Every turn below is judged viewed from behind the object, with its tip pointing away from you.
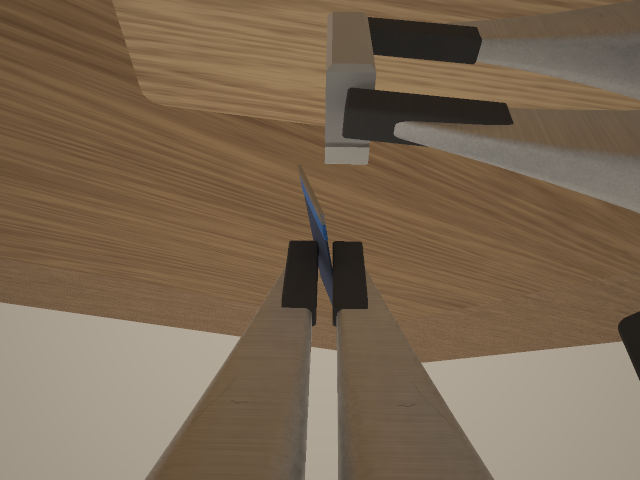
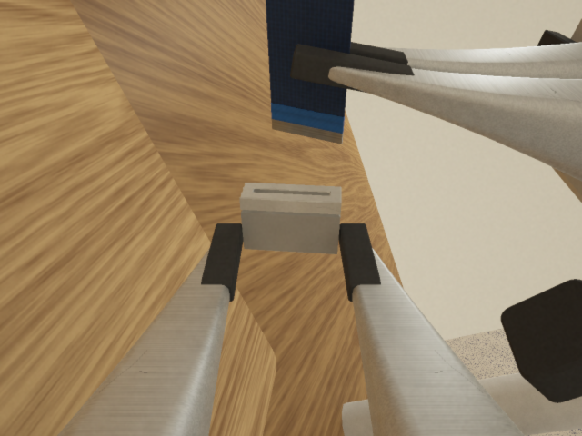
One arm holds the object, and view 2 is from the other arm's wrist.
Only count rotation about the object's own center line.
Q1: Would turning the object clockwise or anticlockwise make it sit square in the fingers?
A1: Anticlockwise
